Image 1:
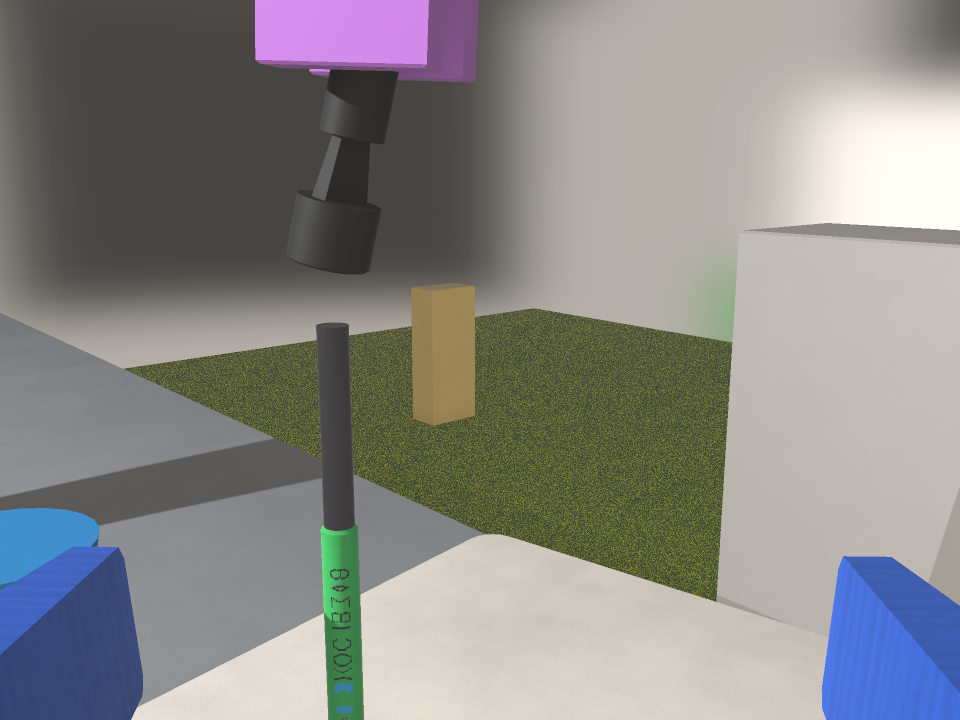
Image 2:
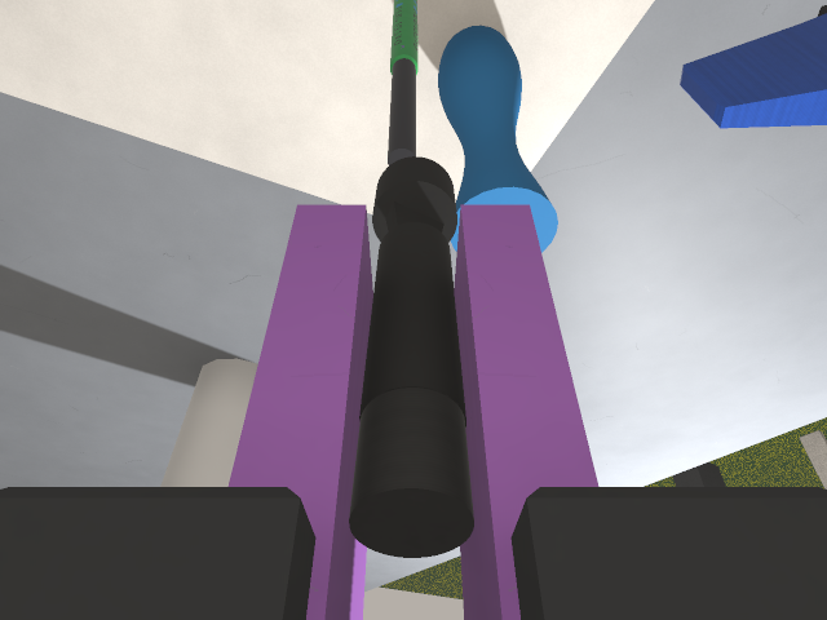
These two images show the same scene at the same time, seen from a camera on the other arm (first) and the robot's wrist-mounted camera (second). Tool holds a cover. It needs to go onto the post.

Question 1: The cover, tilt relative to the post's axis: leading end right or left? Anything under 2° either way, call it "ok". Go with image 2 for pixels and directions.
ok

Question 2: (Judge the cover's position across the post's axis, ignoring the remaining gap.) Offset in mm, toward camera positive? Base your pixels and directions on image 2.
1 mm

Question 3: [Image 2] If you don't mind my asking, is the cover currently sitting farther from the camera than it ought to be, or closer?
closer

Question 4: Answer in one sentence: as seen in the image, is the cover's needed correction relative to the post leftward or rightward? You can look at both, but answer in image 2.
Its needed correction is leftward.

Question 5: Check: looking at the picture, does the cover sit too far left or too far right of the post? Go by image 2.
Too far right

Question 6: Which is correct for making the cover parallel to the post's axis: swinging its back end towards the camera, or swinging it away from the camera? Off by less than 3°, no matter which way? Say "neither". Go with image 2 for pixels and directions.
Away

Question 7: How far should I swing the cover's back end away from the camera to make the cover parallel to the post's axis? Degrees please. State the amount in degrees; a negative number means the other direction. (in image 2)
+13

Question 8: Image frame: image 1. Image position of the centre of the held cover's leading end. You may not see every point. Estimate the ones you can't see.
(327, 263)

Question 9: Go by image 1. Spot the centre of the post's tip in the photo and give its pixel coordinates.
(332, 325)

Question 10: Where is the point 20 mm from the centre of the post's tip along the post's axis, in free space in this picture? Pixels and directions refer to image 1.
(327, 194)

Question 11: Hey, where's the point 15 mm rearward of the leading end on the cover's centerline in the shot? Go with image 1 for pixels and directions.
(346, 163)

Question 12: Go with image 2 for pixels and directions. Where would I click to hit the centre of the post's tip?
(401, 161)

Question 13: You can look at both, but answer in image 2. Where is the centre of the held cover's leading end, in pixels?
(415, 193)

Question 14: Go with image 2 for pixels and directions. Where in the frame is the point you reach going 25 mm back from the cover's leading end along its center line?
(414, 279)

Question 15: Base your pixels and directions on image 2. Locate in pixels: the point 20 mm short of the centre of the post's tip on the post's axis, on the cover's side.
(400, 239)

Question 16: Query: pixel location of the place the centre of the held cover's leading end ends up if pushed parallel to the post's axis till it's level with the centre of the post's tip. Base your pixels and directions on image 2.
(415, 157)

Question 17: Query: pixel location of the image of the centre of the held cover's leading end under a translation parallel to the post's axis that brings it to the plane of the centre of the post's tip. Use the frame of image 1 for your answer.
(330, 328)
